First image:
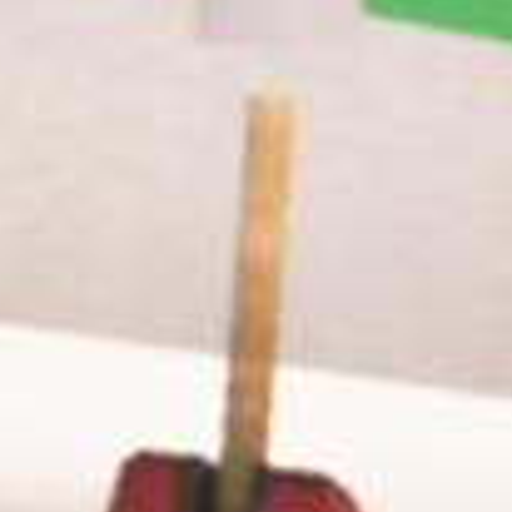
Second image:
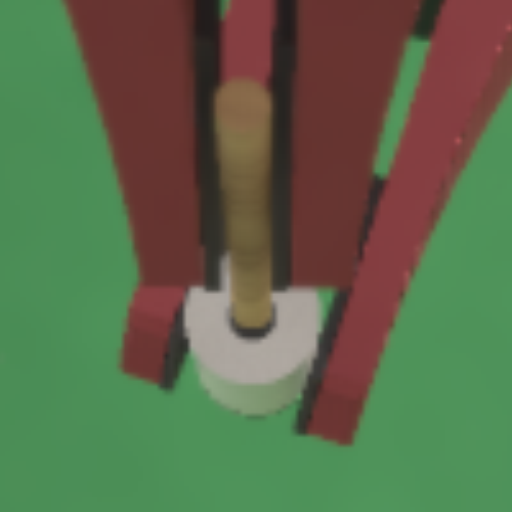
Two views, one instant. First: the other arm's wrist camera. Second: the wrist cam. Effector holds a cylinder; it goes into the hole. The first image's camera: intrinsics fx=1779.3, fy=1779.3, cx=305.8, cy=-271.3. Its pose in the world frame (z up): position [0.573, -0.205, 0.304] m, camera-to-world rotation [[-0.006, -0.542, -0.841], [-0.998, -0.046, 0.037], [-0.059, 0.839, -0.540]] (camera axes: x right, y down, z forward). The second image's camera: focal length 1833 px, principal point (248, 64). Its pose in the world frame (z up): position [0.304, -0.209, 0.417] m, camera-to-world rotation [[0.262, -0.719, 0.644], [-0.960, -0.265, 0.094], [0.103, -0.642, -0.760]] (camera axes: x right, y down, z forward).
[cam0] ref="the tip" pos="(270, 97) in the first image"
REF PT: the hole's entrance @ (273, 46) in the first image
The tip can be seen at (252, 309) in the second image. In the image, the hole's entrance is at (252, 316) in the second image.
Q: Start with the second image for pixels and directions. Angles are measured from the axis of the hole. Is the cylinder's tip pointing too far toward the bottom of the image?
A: Yes
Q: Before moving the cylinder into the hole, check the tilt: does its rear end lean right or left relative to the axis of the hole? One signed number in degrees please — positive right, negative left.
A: 0
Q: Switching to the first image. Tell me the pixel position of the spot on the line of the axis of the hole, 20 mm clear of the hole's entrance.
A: (262, 268)
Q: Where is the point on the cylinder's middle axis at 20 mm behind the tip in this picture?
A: (254, 322)
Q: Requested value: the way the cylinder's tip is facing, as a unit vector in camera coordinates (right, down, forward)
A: [0.07, -0.97, 0.21]
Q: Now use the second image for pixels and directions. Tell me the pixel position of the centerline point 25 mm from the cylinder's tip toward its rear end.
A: (249, 250)
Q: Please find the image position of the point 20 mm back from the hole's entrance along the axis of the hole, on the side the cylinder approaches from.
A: (250, 284)
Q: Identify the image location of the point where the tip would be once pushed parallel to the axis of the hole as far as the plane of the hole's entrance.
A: (252, 316)
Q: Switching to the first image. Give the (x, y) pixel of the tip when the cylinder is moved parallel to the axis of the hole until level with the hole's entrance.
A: (273, 46)
